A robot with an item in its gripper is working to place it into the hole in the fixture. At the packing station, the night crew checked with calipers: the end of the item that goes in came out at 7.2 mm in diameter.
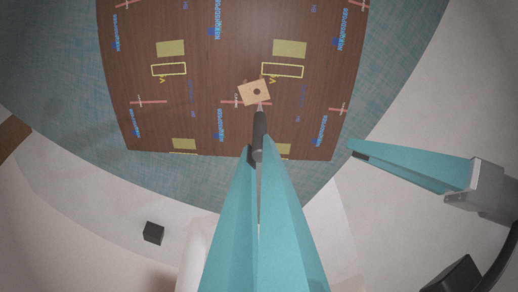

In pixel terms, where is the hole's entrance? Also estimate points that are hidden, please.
x=256, y=91
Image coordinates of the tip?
x=259, y=101
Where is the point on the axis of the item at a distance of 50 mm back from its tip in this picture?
x=259, y=124
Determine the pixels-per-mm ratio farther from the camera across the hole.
0.8
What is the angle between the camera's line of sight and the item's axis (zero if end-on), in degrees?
23°
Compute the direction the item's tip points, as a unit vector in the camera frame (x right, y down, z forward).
[0.00, -0.59, 0.81]
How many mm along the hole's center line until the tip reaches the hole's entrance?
Unclear from this far: roughly 9 to 33 mm. A closer look would settle it.
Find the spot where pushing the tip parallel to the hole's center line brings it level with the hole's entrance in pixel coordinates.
x=260, y=93
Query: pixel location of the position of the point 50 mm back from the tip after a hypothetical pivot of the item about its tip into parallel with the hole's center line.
x=259, y=125
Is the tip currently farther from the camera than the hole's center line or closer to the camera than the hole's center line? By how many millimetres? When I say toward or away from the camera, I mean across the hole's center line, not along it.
Farther, 1 mm
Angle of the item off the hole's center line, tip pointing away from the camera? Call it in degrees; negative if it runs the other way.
+1
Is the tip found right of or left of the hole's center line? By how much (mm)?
Right, 4 mm
